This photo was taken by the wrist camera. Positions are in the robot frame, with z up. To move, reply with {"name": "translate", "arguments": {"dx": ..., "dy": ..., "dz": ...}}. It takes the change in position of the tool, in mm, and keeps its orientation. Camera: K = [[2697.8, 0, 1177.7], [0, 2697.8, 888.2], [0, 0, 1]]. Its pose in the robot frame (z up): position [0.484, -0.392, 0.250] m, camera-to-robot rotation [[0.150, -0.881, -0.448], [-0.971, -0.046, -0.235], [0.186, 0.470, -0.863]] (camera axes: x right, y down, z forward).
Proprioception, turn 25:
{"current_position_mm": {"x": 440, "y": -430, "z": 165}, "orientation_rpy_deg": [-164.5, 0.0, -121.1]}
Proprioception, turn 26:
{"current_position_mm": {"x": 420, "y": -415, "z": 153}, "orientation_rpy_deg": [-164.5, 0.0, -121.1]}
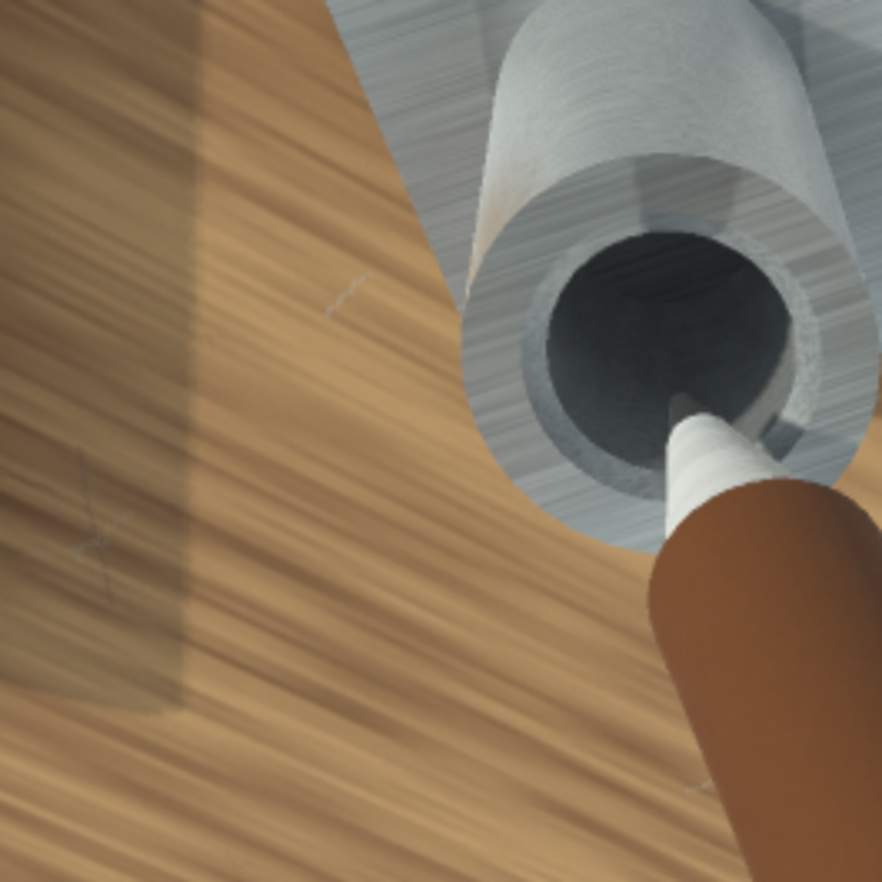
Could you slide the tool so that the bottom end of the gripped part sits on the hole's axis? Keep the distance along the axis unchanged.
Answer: {"name": "translate", "arguments": {"dx": 3, "dy": 1, "dz": 0}}
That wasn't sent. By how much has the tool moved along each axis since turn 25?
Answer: {"x": -20, "y": 15, "z": -12}
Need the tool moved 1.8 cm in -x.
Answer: {"name": "translate", "arguments": {"dx": -18, "dy": 0, "dz": 0}}
